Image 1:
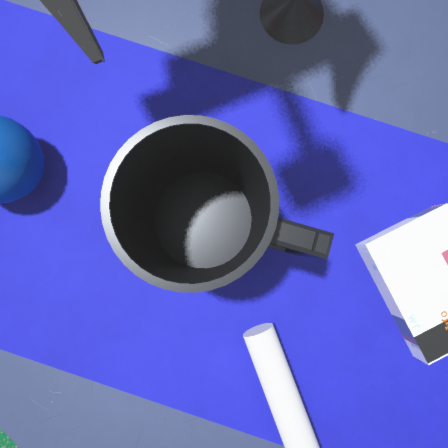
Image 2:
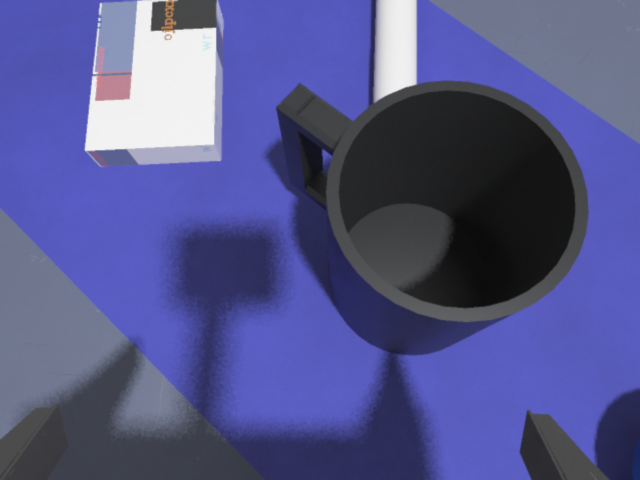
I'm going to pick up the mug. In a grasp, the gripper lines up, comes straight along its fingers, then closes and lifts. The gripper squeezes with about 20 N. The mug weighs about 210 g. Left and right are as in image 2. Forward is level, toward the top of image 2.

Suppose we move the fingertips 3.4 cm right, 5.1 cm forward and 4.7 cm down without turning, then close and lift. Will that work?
Yes.

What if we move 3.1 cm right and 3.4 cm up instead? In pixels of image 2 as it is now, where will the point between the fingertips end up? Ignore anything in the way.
(470, 437)

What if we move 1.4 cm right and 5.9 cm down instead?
(346, 420)
